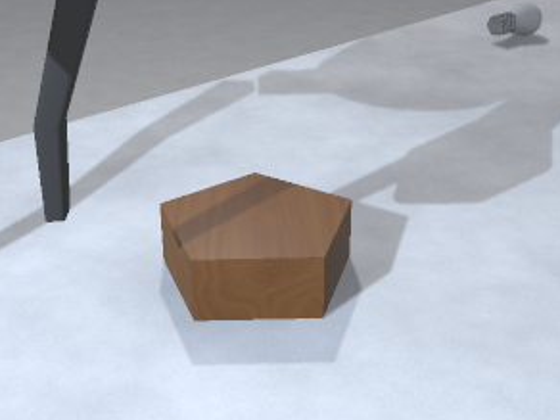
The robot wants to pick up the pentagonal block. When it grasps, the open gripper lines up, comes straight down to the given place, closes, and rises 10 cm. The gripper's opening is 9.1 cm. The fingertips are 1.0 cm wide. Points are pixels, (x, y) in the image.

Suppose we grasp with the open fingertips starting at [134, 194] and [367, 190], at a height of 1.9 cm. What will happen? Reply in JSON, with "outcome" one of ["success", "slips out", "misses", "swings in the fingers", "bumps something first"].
{"outcome": "slips out"}
